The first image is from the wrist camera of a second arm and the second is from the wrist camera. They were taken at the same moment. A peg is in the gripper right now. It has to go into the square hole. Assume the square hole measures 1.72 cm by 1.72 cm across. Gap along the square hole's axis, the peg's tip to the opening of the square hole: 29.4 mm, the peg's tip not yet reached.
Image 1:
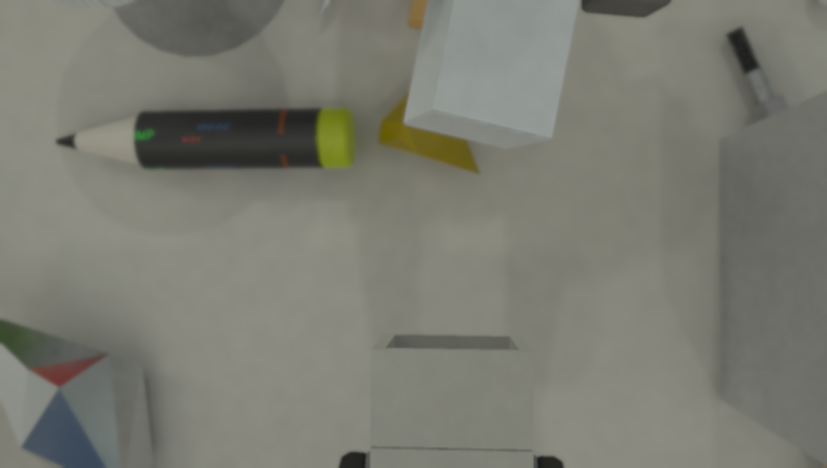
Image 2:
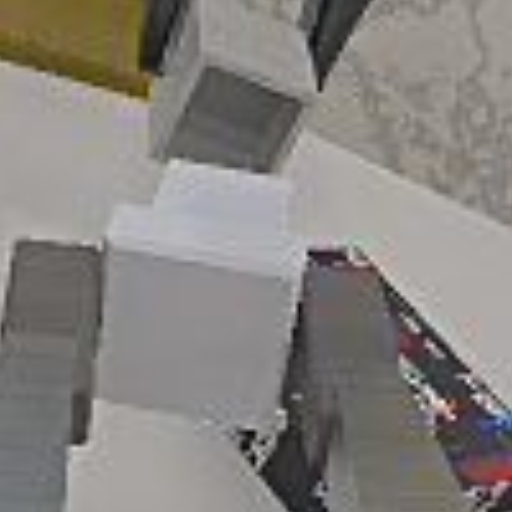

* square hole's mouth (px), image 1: x=452, y=341
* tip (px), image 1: x=473, y=132
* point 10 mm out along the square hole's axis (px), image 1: x=452, y=269
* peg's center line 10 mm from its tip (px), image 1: x=486, y=63
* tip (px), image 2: x=223, y=222
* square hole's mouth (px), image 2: x=233, y=127
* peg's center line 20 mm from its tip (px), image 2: x=204, y=291
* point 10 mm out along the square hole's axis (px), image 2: x=237, y=157
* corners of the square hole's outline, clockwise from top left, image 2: x=206, y=62, x=306, y=102, x=259, y=189, x=162, y=152
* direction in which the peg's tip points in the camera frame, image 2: [0.17, -0.39, 0.90]
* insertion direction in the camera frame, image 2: [0.00, -0.47, 0.88]
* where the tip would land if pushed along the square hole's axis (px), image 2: x=215, y=126
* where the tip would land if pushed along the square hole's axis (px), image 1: x=471, y=341
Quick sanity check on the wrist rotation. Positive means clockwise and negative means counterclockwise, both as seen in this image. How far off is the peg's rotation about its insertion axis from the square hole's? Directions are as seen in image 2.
-17°
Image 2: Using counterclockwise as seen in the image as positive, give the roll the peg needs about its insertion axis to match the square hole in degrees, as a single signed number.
-17
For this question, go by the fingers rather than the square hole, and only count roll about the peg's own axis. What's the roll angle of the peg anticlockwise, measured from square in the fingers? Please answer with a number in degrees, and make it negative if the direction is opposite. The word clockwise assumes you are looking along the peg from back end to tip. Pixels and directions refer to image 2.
0
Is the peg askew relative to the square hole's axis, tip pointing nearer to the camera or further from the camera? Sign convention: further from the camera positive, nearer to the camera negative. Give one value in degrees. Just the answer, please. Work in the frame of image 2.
6
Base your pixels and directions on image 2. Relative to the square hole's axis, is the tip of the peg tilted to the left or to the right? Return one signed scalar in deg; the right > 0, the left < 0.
9
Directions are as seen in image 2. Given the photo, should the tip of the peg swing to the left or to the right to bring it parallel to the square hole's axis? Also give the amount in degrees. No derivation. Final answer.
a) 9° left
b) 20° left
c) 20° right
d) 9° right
a
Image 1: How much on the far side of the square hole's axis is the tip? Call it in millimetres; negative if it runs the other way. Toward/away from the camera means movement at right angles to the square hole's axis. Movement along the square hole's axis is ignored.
1.0
